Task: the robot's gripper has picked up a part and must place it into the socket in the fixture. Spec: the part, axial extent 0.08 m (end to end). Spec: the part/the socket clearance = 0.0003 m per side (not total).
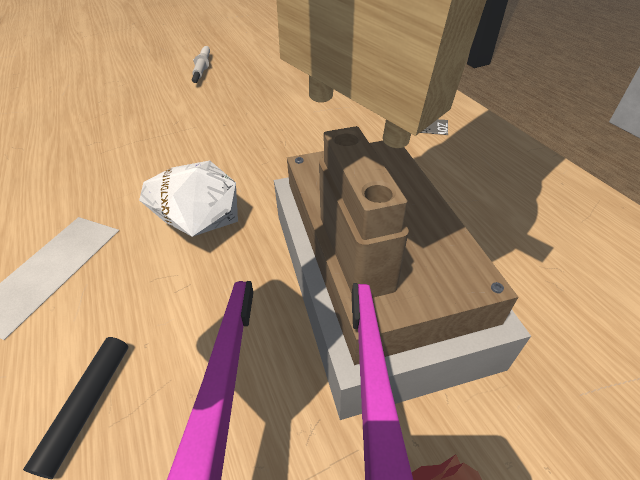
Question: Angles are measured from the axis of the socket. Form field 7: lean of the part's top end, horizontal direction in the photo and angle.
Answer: Right, 3°
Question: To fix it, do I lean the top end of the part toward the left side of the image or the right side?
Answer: Left side
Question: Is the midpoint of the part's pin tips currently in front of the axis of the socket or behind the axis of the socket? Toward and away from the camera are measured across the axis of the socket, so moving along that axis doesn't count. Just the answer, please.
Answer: behind
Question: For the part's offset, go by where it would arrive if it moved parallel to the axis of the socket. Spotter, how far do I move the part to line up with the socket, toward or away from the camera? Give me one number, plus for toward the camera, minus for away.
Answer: +5.5 mm
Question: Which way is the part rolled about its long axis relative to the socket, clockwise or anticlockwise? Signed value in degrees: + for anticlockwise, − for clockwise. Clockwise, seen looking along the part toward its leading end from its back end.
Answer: 30
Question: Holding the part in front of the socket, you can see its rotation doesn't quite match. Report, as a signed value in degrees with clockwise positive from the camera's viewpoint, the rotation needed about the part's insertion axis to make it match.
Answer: +30 degrees
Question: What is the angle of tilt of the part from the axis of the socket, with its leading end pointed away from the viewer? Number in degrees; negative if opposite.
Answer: 7
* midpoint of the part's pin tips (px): x=356, y=117
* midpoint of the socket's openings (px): x=361, y=162
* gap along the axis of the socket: 13.3 mm
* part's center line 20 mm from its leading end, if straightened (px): x=359, y=52
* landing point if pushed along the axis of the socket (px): x=354, y=152
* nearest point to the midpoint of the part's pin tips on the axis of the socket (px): x=363, y=126
